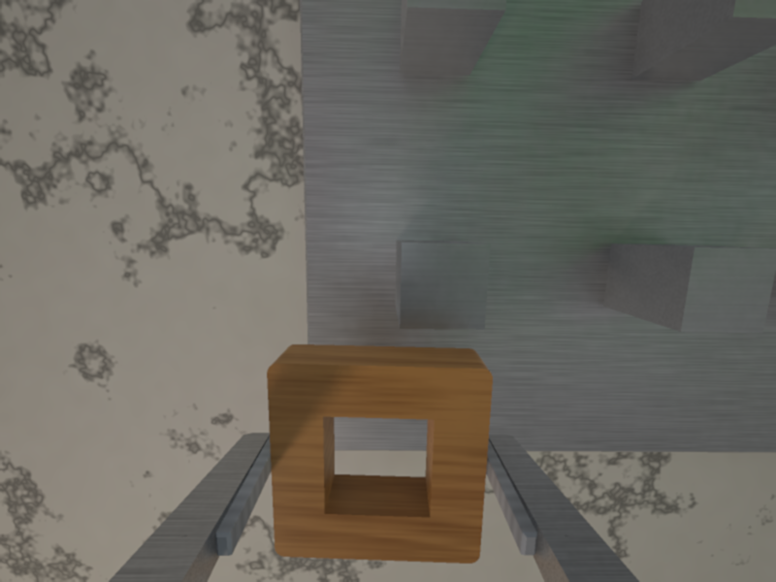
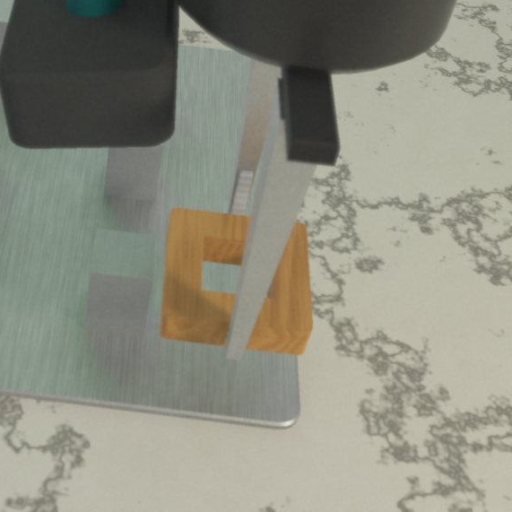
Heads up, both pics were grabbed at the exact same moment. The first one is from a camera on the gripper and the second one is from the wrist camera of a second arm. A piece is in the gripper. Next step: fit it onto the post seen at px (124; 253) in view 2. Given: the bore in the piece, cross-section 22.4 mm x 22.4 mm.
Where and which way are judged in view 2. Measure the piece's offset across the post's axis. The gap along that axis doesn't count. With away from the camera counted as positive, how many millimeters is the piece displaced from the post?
-11 mm
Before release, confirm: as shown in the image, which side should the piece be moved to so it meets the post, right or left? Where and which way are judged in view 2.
Left
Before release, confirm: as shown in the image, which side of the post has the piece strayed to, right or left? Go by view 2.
Right
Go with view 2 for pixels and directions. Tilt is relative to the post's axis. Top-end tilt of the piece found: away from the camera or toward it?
The top end is tilted 2.3° toward the camera.
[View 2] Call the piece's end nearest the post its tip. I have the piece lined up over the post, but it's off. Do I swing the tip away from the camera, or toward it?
Toward the camera.
